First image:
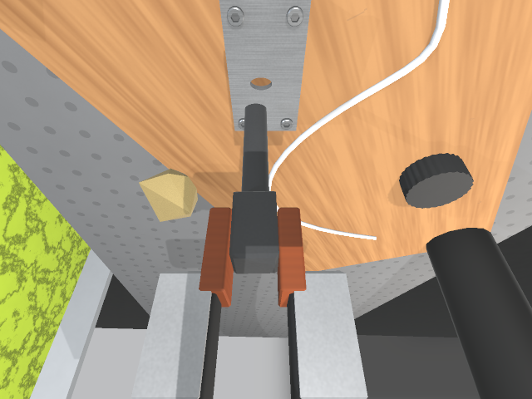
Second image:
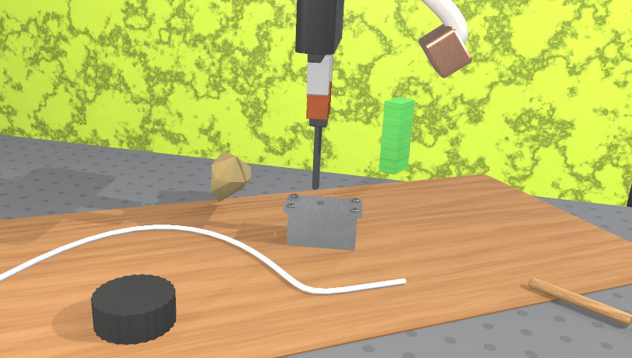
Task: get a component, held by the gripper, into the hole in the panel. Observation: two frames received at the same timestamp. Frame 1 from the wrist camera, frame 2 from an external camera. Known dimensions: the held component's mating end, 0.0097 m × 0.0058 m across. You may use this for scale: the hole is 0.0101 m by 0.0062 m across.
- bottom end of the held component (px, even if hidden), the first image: [255, 108]
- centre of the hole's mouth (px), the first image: [261, 83]
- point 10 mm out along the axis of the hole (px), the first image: [260, 96]
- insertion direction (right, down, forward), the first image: [0.00, -0.81, 0.58]
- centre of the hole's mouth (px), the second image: [320, 202]
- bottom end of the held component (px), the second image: [315, 187]
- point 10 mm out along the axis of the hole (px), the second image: [321, 191]
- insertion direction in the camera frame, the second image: [-0.04, 0.95, 0.32]
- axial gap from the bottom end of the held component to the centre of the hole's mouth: 11.6 mm
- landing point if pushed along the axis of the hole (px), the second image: [314, 201]
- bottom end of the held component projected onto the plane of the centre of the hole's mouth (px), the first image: [256, 93]
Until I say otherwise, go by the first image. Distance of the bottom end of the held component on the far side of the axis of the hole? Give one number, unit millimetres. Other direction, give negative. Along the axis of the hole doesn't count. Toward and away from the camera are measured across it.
+4.9
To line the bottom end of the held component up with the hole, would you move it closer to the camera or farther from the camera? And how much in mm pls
4.9 mm closer
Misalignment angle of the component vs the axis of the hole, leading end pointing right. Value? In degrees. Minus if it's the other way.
-1.1
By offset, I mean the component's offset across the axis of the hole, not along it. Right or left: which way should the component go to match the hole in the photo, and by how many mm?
Right, 2.1 mm
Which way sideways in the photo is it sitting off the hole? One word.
left
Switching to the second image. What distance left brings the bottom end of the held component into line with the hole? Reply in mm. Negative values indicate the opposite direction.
-4.6
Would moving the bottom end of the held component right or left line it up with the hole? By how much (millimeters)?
4.6 mm right
